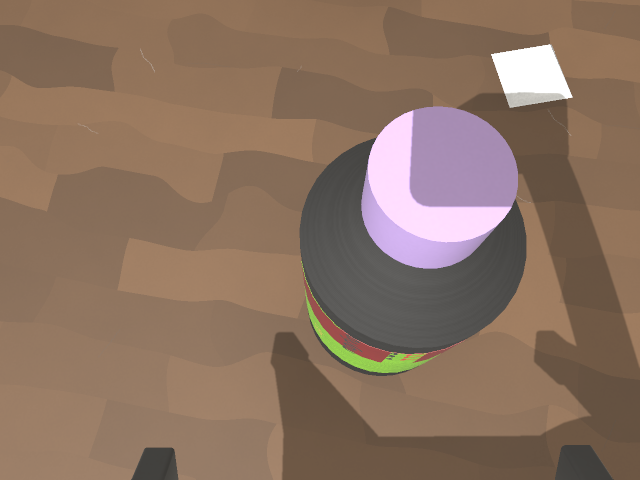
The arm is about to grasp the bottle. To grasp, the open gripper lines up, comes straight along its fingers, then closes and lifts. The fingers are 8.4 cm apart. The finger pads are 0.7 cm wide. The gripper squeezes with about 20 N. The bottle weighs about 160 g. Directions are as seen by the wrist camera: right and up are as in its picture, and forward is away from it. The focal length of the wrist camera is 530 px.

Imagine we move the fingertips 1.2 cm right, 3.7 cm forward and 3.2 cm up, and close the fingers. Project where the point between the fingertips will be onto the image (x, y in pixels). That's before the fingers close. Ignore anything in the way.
[395, 300]

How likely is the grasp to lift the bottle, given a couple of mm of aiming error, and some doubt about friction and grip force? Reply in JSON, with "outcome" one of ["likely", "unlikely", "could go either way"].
{"outcome": "likely"}

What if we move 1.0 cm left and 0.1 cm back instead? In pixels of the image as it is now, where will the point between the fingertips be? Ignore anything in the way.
[323, 465]
